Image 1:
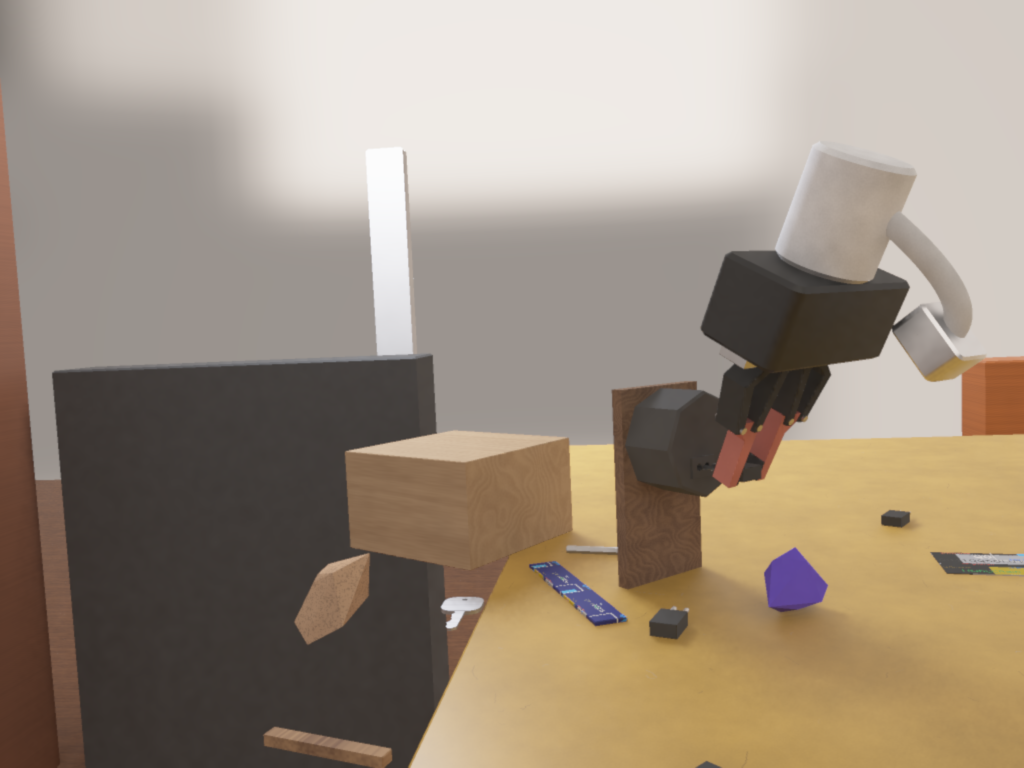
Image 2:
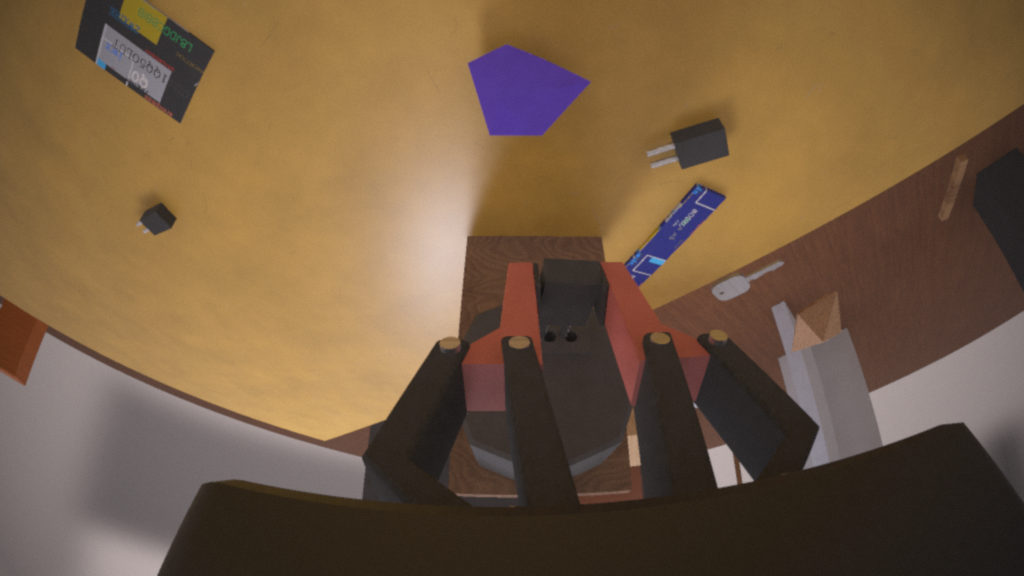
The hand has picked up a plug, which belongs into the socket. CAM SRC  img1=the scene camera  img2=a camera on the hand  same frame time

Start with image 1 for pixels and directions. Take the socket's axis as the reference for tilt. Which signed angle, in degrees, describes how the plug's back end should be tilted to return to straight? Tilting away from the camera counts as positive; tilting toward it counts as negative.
+5°

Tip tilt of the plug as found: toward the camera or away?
As found, the tip is tilted 5° away from the camera.

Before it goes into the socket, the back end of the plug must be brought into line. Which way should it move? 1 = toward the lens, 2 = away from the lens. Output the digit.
2

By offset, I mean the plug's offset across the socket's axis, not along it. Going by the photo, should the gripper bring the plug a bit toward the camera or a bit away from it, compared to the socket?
A bit toward the camera, 3.1 mm.
